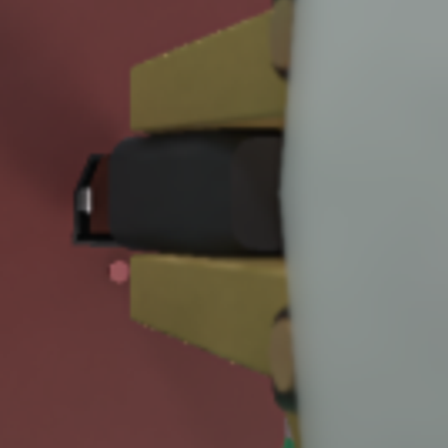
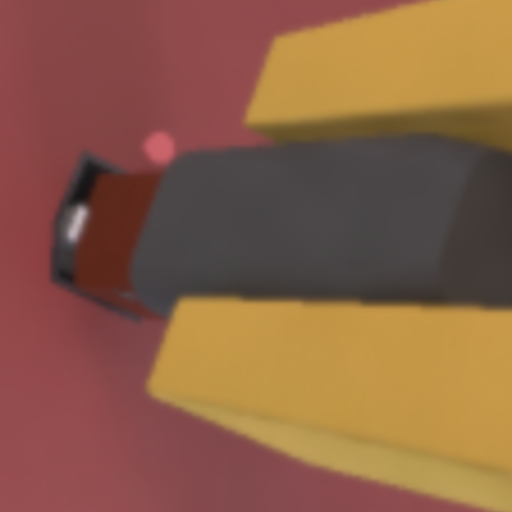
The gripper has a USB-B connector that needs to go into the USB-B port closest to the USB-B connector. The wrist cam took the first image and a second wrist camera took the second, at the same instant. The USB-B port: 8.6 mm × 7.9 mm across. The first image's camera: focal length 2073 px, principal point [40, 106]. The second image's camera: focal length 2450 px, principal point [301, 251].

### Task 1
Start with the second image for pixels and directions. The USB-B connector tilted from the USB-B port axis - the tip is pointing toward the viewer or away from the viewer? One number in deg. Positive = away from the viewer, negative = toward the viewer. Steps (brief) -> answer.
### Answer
If it were straight, the USB-B connector would be seen about 22° from end-on
It's seen about 27° from end-on
Its tail end leans 27 - 22 = 5° away from the viewer, so its tip points toward the viewer
So: -5

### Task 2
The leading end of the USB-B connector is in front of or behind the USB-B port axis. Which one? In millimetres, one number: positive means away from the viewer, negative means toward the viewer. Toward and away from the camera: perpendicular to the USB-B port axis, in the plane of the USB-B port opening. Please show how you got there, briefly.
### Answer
The second image: tip at [130, 251], USB-B port at [120, 241]
The first image: tip at [129, 193], USB-B port at [120, 201]
Let g be the gap along the axis, d the offset away from the second image's camera, and s the offset downward in the second image
s ≈ 0.7 mm
In the second image it looks 0.5 mm out along the axis: 0.38 g + 0.93 d - 0.01 s = 0.5
In the first image it looks 0.8 mm out along the axis: 0.35 g - 0.8 d - 0.49 s = 0.8
Solving: g = 2.3 mm, d = -0.4 mm
So: -0.4

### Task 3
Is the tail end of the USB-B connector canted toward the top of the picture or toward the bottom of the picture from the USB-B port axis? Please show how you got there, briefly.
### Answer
Tip at [130, 251]
30 mm back along its center line: [379, 251]
If it were straight, that would be at [342, 226]
The difference has a component of 29.8 px toward the bottom of the picture
At about 18.62 px/mm, that's 29.8 / 18.62 = 1.6 mm
Its tail end leans asin(1.6 / 30) = 3° that way, so its tip points toward the top of the picture
So: down
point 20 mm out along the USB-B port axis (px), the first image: [201, 205]
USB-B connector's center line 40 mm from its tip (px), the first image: [272, 193]
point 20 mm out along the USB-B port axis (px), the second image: [249, 224]
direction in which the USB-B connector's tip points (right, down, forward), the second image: [-0.51, 0.00, 0.86]
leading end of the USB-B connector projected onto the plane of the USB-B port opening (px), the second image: [116, 253]
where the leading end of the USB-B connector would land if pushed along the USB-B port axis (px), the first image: [120, 192]
